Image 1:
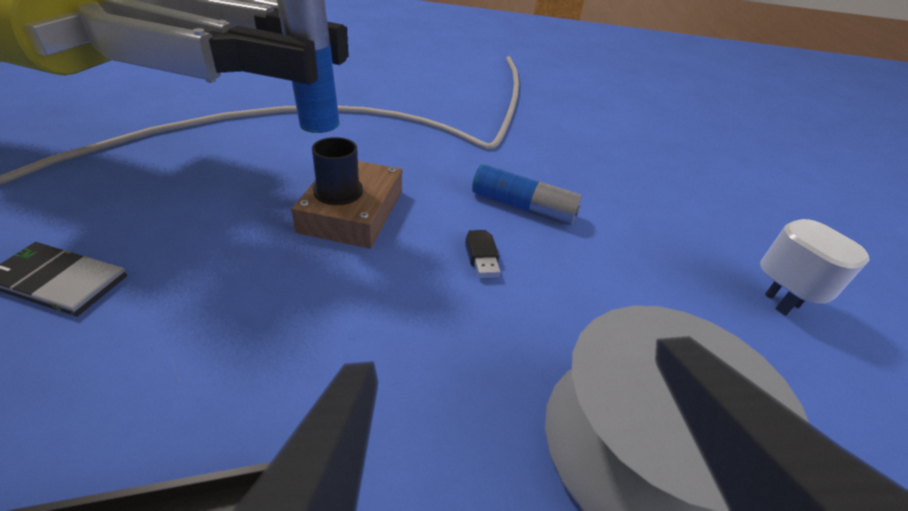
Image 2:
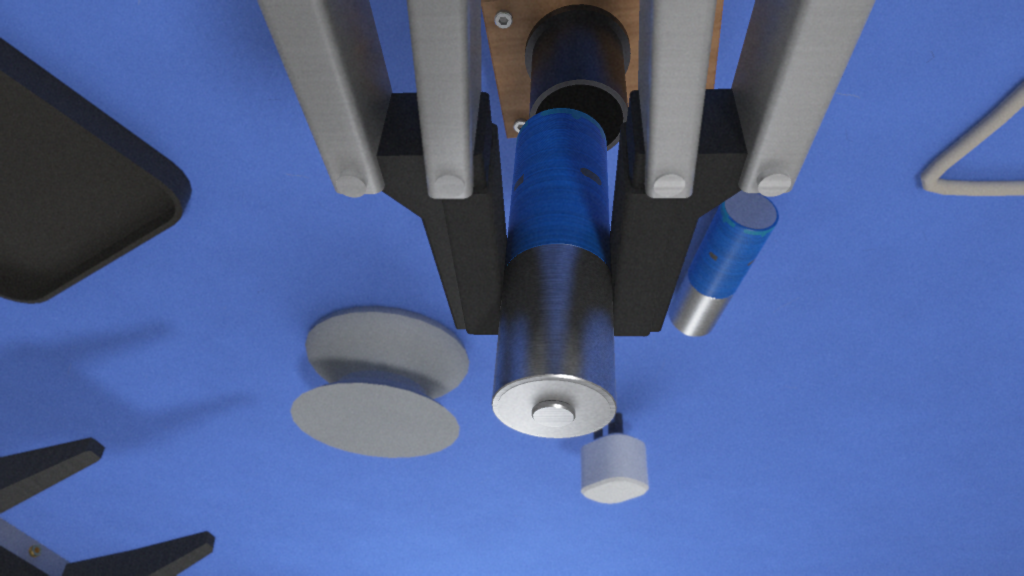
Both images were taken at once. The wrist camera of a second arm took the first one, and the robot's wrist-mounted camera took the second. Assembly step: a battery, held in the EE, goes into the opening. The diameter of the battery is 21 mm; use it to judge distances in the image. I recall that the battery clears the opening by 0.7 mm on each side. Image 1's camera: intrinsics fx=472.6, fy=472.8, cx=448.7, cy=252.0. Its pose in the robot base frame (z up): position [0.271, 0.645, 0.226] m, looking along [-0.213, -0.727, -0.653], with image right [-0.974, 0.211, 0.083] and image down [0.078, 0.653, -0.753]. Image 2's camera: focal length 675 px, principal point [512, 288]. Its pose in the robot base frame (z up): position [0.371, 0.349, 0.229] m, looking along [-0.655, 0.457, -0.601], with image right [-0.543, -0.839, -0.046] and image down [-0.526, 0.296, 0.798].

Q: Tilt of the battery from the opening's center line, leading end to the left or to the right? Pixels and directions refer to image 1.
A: Right
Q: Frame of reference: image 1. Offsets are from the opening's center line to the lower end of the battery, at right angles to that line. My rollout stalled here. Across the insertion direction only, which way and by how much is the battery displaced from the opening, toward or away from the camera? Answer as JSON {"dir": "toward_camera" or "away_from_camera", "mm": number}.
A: {"dir": "toward_camera", "mm": 1.1}
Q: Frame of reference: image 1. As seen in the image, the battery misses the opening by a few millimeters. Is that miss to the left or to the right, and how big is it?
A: To the left, 6.7 mm
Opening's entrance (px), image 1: [334, 147]
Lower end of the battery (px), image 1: [319, 124]
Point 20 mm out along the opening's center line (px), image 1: [331, 113]
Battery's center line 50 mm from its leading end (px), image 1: [304, 24]
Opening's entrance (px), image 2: [578, 121]
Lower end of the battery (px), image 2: [561, 144]
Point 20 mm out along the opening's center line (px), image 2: [579, 177]
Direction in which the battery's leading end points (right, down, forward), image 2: [0.06, -0.77, 0.63]
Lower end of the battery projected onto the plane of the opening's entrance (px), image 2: [561, 105]
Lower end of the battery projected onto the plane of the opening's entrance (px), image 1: [322, 149]
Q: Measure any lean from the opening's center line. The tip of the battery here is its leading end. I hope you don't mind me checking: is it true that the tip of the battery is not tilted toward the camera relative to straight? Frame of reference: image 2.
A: Yes
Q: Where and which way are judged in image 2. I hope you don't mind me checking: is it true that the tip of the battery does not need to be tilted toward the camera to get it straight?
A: No
